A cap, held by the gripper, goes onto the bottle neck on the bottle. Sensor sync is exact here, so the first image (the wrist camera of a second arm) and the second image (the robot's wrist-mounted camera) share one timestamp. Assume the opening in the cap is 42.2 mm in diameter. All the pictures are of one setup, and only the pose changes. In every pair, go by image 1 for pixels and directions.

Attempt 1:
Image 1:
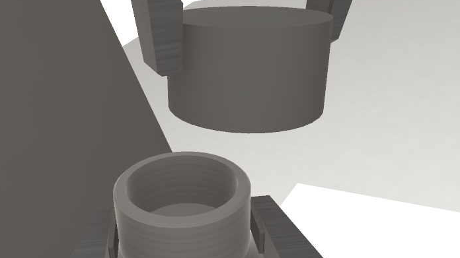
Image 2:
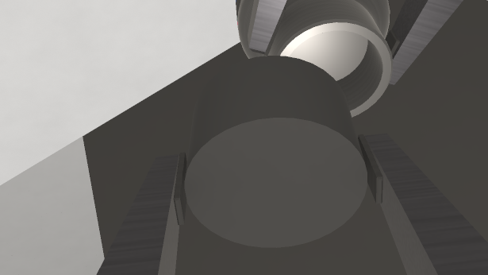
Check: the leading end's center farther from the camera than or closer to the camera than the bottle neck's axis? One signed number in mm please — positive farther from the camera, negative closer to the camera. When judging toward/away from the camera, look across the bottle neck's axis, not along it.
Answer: 11.3
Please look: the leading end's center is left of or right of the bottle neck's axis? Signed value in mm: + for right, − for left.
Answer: 19.1
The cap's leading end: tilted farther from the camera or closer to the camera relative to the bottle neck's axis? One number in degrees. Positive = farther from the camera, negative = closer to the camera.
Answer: -2.4
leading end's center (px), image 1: [244, 104]
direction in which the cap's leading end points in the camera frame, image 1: [0.02, 0.93, 0.36]

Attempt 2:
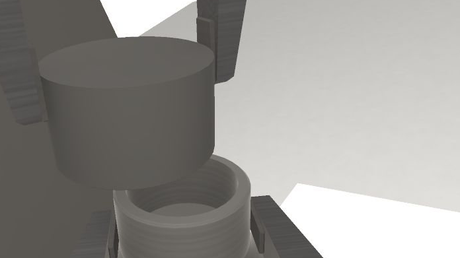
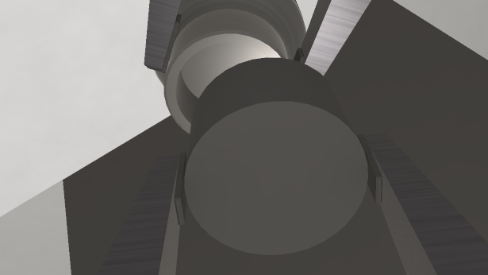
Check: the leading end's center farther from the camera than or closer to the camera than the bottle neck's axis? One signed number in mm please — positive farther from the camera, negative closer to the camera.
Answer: 2.1
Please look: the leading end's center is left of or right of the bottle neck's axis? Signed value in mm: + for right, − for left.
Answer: -12.5
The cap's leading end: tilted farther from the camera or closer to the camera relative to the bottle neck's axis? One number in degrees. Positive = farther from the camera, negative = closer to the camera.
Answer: 1.5
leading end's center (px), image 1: [135, 145]
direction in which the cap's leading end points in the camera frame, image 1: [0.03, 0.91, 0.42]
